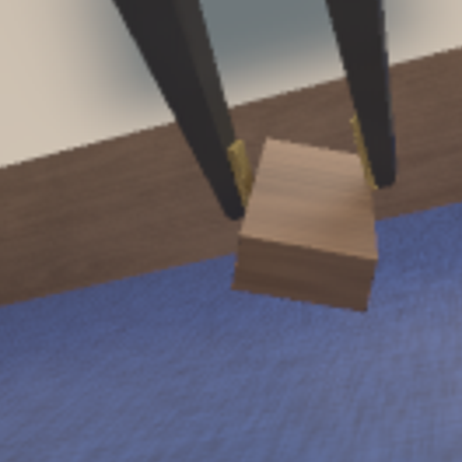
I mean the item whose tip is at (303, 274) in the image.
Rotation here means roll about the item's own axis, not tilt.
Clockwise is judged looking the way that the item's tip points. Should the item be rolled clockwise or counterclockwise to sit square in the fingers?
clockwise

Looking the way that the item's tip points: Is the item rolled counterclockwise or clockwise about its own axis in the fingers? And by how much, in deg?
25 deg counterclockwise

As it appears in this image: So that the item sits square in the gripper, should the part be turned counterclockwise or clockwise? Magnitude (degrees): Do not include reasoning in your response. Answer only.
25 deg counterclockwise
